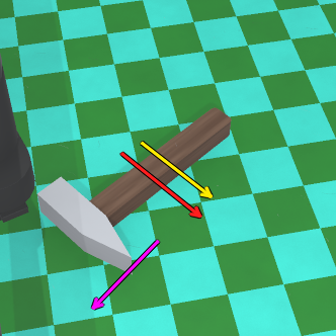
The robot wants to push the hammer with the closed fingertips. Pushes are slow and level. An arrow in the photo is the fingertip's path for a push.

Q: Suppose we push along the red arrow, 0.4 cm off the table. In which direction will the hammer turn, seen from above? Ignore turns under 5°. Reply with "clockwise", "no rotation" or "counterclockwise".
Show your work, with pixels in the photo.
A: The push goes from (122, 153) to (200, 215).
In the photo, it goes mostly right.
The center of mass is at (90, 216). Projected to the push's height, it's at (90, 221).
The push's line passes above the center of mass.
Pushing right, above the center of mass, turns it clockwise.
Answer: clockwise
